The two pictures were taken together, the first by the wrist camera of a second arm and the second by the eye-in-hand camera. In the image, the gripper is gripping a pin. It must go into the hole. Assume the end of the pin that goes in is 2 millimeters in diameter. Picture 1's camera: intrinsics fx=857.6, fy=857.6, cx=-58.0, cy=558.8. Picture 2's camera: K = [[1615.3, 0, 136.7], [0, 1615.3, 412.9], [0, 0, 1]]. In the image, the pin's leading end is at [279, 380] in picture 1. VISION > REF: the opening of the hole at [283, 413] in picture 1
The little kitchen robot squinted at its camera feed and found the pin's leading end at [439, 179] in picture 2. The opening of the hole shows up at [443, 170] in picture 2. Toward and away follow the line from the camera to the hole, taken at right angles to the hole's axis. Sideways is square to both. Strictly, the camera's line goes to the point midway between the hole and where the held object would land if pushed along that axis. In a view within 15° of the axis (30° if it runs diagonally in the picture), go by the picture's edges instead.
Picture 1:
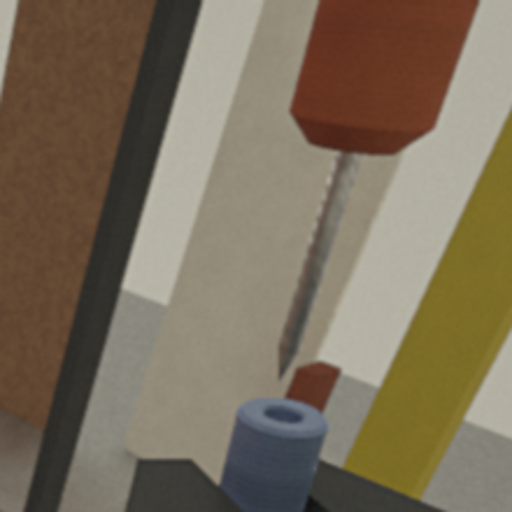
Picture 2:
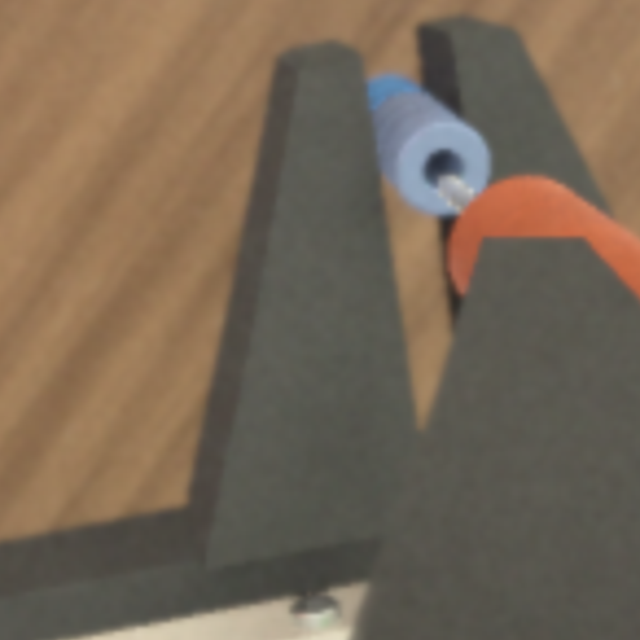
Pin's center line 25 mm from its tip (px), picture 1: [377, 62]
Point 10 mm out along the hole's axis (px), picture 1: [313, 306]
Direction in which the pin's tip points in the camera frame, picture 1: [-0.07, 0.82, 0.56]
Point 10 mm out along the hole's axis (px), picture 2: [473, 198]
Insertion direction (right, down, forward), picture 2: [-0.07, -0.37, 0.93]
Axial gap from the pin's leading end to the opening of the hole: 3 mm
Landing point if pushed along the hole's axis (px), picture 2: [430, 170]
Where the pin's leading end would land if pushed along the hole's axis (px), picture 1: [270, 412]
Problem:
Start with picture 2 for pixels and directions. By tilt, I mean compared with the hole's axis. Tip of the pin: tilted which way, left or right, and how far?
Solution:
2° to the left
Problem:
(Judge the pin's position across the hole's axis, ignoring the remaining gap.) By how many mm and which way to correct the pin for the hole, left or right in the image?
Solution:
1 mm right
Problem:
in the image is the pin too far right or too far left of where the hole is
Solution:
too far left
